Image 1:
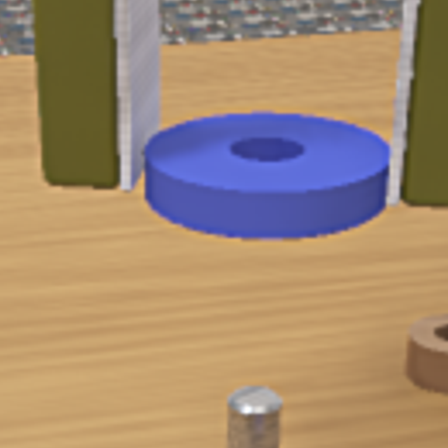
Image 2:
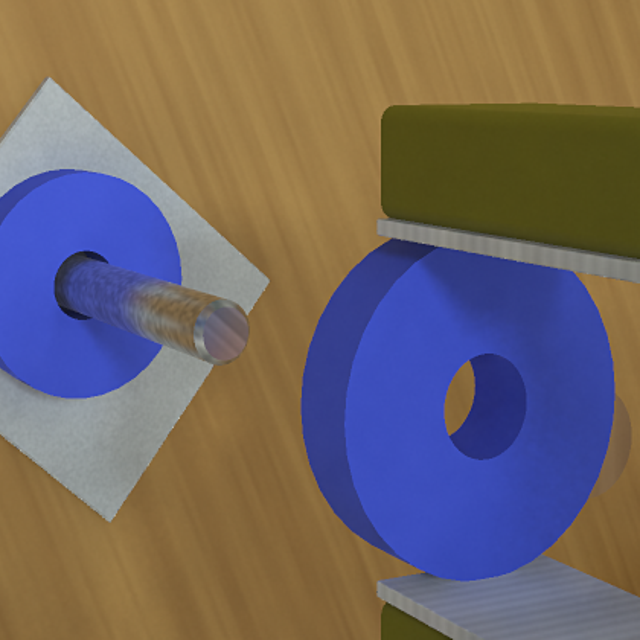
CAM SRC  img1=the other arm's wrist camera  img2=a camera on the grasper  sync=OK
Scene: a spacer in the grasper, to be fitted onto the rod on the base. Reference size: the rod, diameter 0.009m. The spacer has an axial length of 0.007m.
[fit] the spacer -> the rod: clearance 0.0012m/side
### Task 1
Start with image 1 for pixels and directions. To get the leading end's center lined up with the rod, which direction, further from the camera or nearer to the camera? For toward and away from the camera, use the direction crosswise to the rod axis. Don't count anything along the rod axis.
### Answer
Nearer
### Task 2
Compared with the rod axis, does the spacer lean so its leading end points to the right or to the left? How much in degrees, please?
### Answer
0.0 degrees
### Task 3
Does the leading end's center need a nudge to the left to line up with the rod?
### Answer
Yes
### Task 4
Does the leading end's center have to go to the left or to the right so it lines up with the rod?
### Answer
Left
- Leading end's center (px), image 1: [265, 195]
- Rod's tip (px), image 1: [254, 396]
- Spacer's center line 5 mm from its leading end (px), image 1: [267, 162]
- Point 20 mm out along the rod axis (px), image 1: [258, 280]
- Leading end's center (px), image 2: [435, 390]
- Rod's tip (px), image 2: [225, 333]
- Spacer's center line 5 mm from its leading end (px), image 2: [470, 401]
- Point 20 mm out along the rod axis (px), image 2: [327, 368]
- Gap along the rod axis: 31.8 mm
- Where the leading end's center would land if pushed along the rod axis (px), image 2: [257, 331]
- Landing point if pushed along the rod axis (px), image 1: [259, 381]
